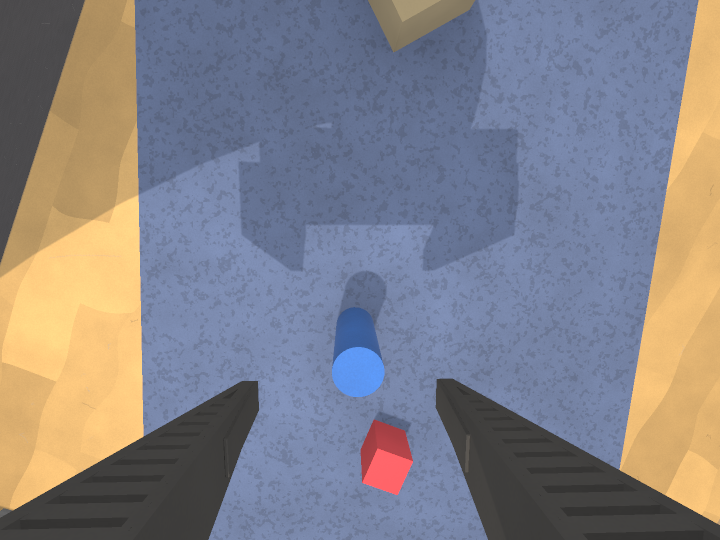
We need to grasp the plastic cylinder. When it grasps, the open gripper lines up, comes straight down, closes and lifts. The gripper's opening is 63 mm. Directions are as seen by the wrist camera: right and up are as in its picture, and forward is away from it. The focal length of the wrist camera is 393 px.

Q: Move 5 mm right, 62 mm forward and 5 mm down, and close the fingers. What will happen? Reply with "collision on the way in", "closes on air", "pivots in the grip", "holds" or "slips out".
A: holds

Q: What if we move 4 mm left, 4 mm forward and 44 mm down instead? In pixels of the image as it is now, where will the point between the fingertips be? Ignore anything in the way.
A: (337, 512)
